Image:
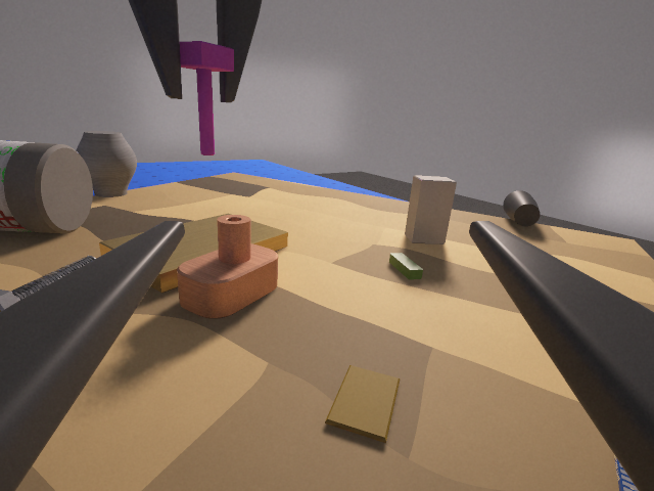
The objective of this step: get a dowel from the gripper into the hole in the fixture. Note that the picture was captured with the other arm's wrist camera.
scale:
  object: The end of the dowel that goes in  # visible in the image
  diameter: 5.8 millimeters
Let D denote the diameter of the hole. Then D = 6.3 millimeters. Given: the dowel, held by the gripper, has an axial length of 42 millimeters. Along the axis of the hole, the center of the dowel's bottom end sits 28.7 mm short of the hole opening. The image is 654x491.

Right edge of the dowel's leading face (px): (213, 154)
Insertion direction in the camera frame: [-0.07, 0.94, 0.35]
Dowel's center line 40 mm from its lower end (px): (203, 49)
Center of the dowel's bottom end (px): (207, 154)
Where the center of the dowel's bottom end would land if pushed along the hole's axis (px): (210, 219)
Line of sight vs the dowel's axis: 82.7°
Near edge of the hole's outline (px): (234, 221)
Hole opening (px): (234, 219)
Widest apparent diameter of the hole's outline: 14 px
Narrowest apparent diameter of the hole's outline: 4 px
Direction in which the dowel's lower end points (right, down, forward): [-0.07, 0.94, 0.35]
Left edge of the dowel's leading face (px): (201, 154)
